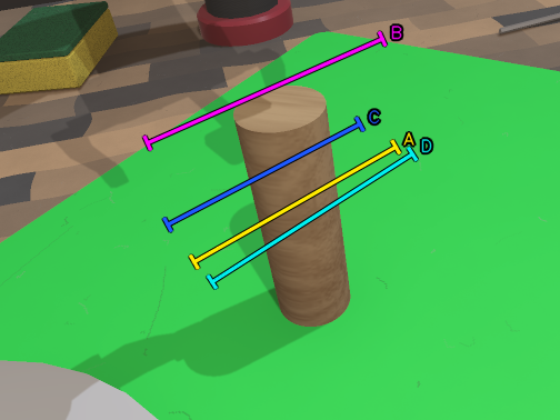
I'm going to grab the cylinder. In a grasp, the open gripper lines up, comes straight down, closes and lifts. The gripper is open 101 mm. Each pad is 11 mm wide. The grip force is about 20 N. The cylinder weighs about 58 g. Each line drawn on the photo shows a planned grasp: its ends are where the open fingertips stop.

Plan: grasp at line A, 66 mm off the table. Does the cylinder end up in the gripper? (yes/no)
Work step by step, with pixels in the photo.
Open fingertips: (194, 262) and (395, 147)
Way in: clear.
The fingers overlap it by 39 mm from their tips.
Width at the pads: 33 mm
Once gripped, the pads press on it about 5° from head-on.
Weight: about 58 g
Center of mass: (299, 215), 8 mm horizontally from the middle of where it's gripped
The pads can hold that.
Answer: yes
